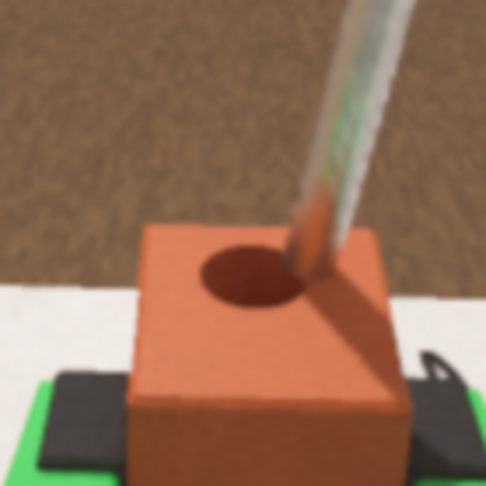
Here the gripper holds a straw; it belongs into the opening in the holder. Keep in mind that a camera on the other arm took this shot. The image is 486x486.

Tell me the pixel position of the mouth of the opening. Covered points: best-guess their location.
(254, 275)
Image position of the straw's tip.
(308, 262)
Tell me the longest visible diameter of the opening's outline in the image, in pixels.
111 px
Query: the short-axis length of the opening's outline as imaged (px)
65 px
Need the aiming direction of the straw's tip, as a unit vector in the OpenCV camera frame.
[-0.17, 0.85, 0.50]
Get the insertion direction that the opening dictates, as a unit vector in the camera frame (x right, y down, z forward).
[-0.02, 0.90, 0.44]
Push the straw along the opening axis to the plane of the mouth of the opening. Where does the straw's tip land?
(308, 267)
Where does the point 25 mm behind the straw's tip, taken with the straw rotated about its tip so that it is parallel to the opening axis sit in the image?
(324, 34)
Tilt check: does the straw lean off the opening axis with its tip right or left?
Left
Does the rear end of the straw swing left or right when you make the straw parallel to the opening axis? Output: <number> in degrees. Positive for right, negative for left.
-9
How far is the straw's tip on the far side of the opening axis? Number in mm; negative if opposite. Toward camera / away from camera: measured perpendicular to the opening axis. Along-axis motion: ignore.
2
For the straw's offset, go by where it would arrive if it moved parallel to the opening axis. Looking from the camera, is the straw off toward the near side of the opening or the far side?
Far side
